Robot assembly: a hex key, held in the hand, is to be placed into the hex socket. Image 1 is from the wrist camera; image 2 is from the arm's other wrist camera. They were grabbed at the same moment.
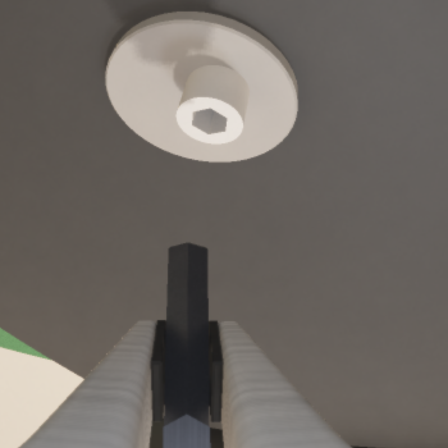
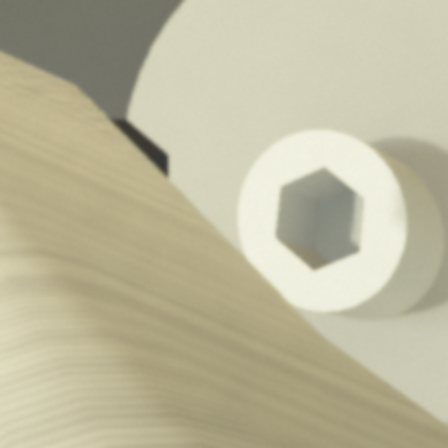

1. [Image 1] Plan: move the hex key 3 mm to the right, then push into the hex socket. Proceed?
No. That move goes the wrong way. Swing the hex key's back end 12° to the left and 2° further from the camera, pivoting on its leading end. Shift the hex key 3 mm to the left. Then guide it straight in.
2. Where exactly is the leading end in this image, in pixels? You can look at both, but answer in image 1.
[188, 251]
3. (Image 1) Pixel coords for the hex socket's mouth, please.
[209, 121]
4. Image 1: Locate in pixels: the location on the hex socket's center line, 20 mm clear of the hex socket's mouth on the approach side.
[193, 181]
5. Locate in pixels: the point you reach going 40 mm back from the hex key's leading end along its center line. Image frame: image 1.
[186, 433]
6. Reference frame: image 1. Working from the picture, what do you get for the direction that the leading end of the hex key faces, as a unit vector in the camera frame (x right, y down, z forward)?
[0.00, -0.85, 0.52]
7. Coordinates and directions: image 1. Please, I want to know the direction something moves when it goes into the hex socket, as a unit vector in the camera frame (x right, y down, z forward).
[0.21, -0.84, 0.50]
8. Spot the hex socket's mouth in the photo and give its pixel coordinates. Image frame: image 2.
[319, 218]
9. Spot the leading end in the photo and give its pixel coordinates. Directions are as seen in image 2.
[128, 180]
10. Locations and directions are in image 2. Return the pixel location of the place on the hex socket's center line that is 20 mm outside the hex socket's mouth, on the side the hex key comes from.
[241, 189]
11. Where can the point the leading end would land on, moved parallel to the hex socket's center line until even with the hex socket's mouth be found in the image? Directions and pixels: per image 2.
[301, 236]
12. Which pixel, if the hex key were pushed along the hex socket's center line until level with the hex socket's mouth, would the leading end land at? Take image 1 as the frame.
[219, 124]
